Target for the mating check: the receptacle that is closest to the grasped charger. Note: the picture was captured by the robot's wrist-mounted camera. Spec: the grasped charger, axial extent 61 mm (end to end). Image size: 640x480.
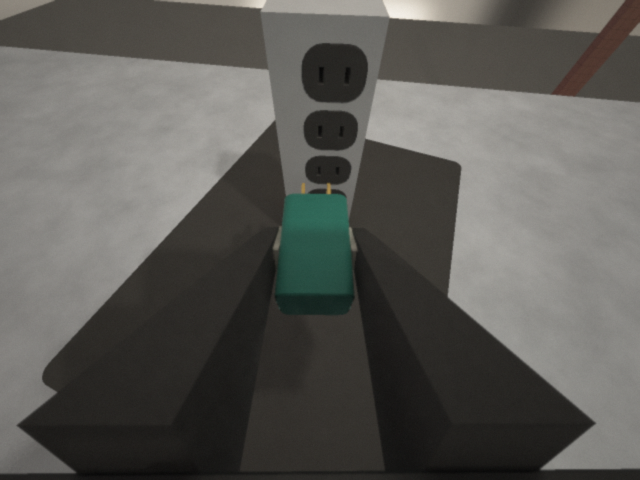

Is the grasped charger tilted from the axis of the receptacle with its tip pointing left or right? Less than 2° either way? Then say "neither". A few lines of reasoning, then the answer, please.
Tip at x=316, y=187
50 mm back along its center line: x=314, y=278
If it were straight, that would be at x=311, y=277
The difference has a component of 3.0 px right
At about 2.51 px/mm, that's 3.0 / 2.51 = 1.2 mm
Its tail end leans asin(1.2 / 50) = 1° that way, so its tip points left
Answer: neither
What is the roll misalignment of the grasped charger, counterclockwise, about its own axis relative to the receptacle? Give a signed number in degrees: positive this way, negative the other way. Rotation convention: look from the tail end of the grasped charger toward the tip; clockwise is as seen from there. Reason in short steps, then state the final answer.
Across its tip, its midline runs from x=302, y=187 to x=329, y=187
Matched to the receptacle, that would run from x=302, y=187 to x=329, y=187
So it's rolled about 0°
Answer: 0
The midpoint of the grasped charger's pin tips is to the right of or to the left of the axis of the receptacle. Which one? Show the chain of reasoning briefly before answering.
Tip at x=316, y=187, receptacle at x=330, y=132
Gap along the axis ≈ 40.6 mm
Pushed straight in, it lands at x=318, y=139
Its miss has a component of 12.2 px left
Scale that way ≈ 1.67 px/mm
Offset = 12.2 / 1.67 = 7.3 mm
Answer: left
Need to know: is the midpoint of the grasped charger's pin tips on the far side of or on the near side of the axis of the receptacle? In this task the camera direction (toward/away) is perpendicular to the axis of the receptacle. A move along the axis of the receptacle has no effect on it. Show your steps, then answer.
Tip at x=316, y=187, receptacle at x=330, y=132
Gap along the axis ≈ 40.6 mm
Pushed straight in, it lands at x=318, y=139
Its miss has a component of 7.7 px to the far side
Scale that way ≈ 1.53 px/mm
Offset = 7.7 / 1.53 = 5.0 mm
Answer: far side
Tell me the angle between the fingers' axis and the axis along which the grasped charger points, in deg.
28
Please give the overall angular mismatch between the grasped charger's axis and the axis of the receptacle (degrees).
2
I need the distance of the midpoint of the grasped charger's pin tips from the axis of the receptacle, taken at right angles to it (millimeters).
8.9
